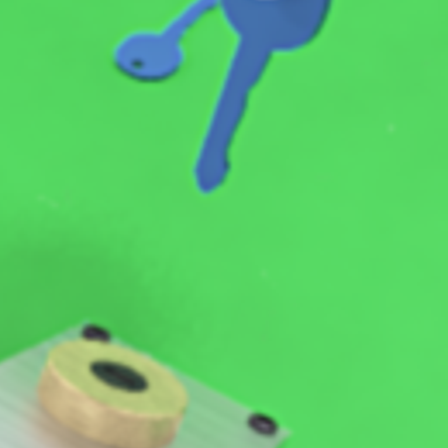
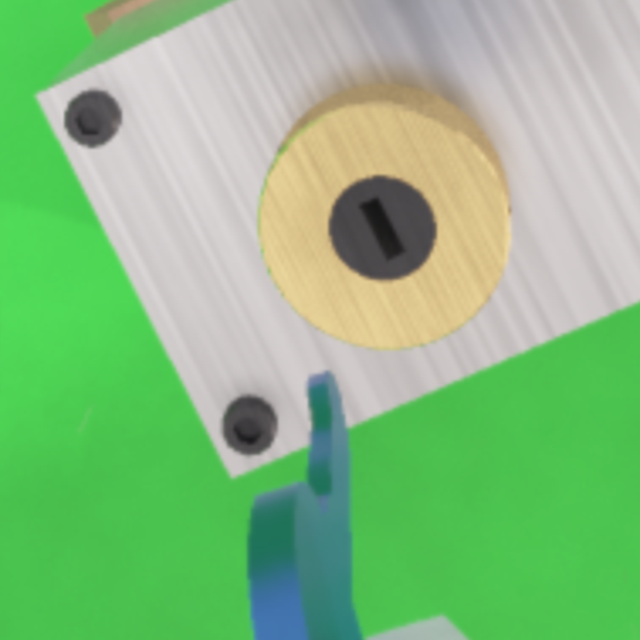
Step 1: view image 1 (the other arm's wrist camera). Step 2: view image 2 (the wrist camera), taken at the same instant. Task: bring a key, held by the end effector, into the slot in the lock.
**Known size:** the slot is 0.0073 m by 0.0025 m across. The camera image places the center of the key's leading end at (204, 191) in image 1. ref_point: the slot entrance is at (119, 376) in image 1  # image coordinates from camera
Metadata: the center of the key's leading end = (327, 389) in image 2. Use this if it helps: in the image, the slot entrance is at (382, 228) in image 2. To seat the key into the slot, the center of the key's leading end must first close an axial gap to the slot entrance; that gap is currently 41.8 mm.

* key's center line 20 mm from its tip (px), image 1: (238, 95)
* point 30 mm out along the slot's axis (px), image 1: (170, 240)
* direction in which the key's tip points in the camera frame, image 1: [-0.27, 0.76, 0.60]
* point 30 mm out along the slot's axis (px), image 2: (355, 353)
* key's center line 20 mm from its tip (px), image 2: (326, 506)
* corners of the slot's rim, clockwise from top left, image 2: (358, 204), (377, 196), (406, 252), (386, 260)
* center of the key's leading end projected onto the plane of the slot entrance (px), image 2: (371, 206)
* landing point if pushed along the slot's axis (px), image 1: (131, 382)
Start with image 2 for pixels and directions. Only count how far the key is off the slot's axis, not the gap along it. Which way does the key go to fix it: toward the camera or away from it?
Away from the camera, 2.3 mm.
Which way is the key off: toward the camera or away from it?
Toward the camera, 2.3 mm.
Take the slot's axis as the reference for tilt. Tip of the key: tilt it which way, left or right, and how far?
5.5° to the right
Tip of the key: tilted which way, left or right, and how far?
5.5° to the left
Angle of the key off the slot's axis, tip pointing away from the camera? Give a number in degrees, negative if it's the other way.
6.1
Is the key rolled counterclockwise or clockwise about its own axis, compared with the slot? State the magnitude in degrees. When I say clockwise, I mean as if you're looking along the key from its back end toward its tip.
9.6° clockwise
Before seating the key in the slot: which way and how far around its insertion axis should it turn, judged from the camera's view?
counterclockwise 9.6°
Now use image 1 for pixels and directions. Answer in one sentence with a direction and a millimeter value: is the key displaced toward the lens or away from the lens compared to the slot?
It is displaced 1.0 mm toward the lens.
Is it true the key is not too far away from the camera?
Yes
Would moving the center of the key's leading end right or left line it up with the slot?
left
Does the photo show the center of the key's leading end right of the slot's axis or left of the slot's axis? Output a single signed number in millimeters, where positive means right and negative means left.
2.7
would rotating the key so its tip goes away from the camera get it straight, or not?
no
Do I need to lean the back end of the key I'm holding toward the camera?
No.
